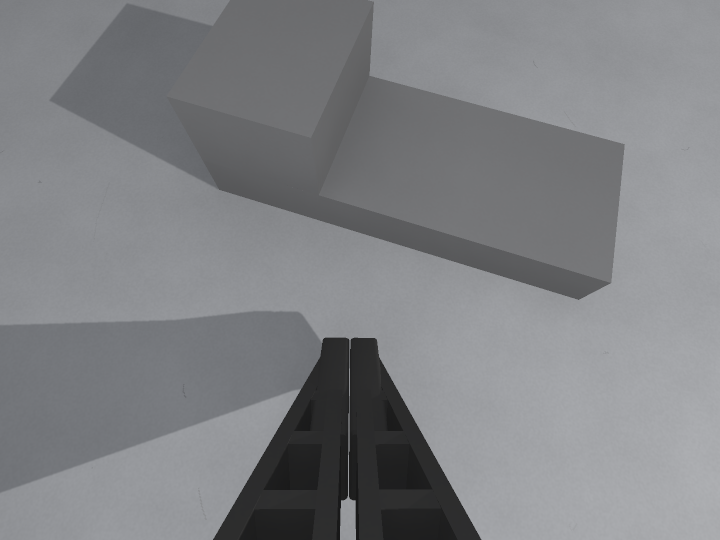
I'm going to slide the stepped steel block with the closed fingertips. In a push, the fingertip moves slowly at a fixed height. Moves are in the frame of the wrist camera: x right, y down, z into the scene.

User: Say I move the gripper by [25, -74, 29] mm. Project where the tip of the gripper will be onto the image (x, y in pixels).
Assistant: [427, 118]

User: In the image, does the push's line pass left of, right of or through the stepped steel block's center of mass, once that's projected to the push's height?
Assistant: Right of it

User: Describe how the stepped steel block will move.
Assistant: It slides, and turns counterclockwise by about 40° (seen from above).
